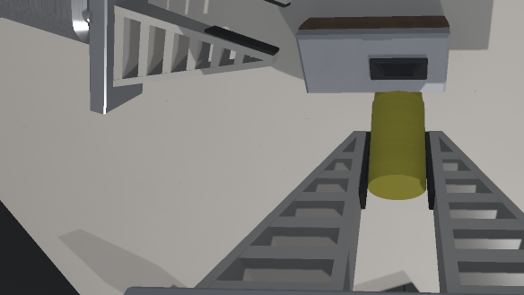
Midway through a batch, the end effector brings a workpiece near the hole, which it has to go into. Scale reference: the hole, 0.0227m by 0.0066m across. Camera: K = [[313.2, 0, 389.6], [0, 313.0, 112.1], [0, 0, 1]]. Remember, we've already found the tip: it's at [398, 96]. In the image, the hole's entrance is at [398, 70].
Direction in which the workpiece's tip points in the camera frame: [0.03, -0.63, 0.78]
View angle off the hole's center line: 27 deg
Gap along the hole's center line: 12.9 mm
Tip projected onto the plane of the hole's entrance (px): [398, 82]
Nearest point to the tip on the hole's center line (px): [398, 83]
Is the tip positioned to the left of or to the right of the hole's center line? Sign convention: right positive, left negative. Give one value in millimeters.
+0.1
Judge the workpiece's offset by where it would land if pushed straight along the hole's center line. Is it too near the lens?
No
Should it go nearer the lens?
Yes
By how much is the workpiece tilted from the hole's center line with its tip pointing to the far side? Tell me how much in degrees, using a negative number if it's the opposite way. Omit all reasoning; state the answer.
-4
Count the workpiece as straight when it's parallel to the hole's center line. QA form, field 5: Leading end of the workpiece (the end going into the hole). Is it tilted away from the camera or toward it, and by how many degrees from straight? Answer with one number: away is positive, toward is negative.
-4°
